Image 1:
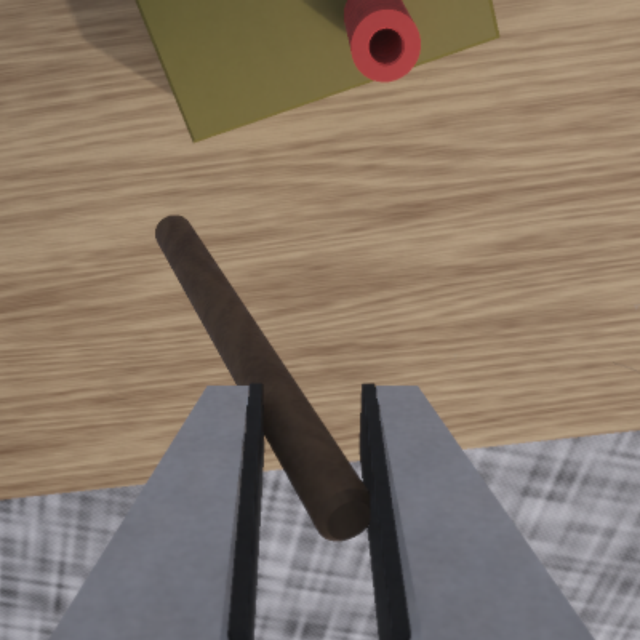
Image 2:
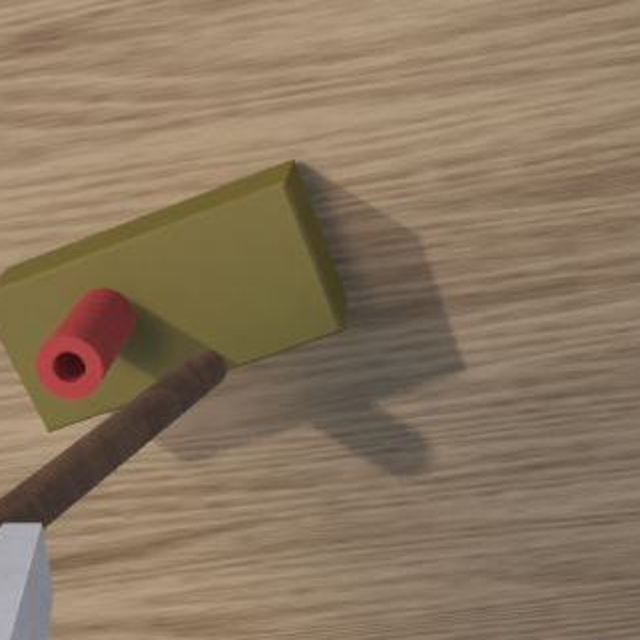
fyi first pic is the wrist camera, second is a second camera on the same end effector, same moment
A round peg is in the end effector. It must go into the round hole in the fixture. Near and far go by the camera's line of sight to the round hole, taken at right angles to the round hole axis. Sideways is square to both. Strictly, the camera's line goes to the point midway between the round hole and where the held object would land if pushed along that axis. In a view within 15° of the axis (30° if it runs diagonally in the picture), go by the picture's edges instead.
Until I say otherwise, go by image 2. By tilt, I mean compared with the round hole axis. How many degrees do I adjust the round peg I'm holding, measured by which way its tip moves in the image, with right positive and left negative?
-15°

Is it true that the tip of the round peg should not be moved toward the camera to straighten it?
Yes

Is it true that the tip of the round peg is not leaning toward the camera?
No

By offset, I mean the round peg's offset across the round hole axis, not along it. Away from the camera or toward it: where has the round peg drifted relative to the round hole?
Toward it

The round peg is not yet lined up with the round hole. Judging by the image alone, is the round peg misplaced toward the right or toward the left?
Toward the right
